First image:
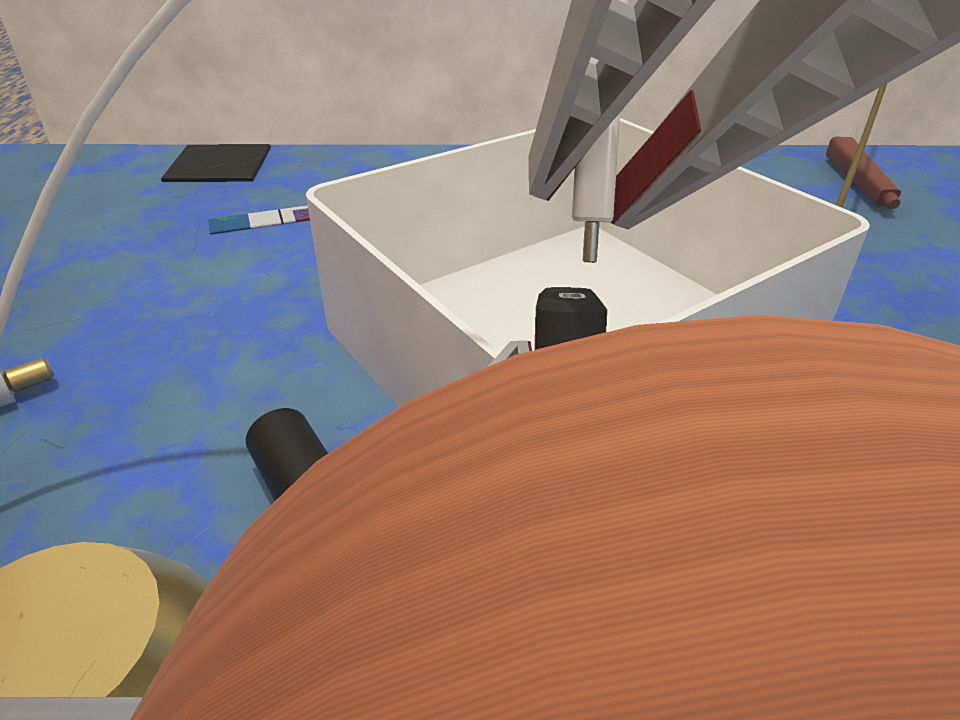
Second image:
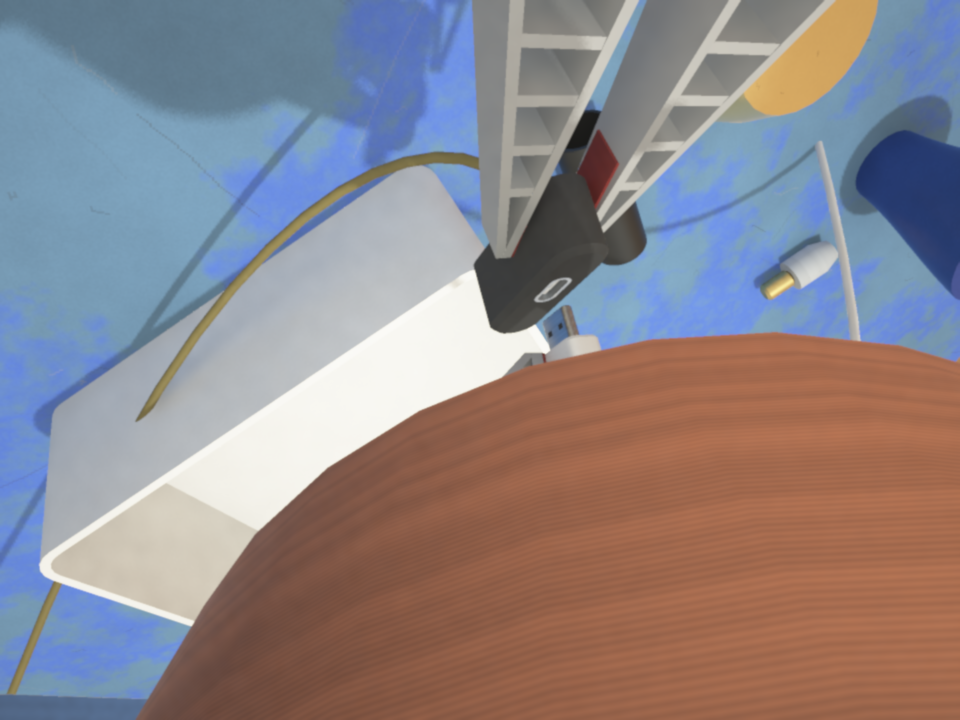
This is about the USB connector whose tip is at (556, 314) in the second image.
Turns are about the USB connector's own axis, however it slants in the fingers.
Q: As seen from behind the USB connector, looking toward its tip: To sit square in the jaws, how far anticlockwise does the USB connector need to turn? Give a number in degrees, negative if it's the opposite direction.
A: 28
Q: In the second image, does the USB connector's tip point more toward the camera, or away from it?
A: Away
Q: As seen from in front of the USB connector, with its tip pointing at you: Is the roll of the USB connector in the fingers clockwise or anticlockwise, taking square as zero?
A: Anticlockwise
